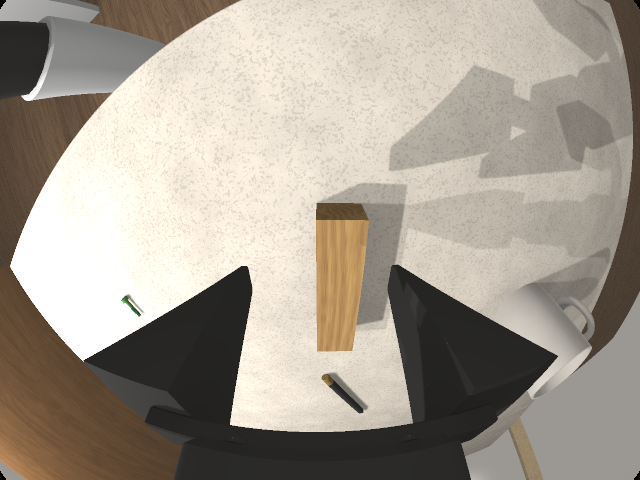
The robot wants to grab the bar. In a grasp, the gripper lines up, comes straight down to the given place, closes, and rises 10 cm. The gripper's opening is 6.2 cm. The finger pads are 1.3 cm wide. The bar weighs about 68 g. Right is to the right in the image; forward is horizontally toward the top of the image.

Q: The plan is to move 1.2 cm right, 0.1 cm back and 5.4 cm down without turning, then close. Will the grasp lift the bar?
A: Yes

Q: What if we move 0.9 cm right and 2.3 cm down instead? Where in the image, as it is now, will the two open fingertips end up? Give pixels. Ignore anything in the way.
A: (276, 251) and (394, 250)

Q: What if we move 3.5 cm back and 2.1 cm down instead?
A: (267, 303) and (371, 302)
